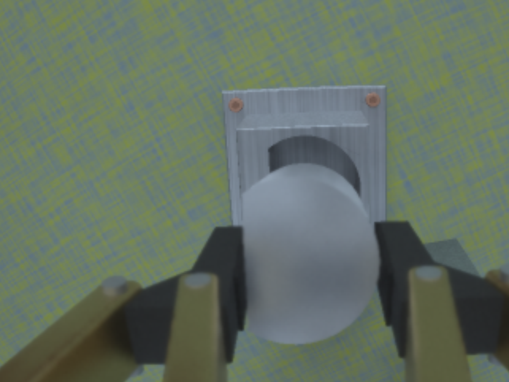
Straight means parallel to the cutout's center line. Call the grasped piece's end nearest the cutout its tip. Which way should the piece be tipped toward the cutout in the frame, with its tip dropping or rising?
rising

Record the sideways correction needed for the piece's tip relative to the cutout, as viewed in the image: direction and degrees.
Left, 2°

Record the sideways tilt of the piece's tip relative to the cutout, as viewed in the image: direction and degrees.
Right, 2°

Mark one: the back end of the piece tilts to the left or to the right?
left
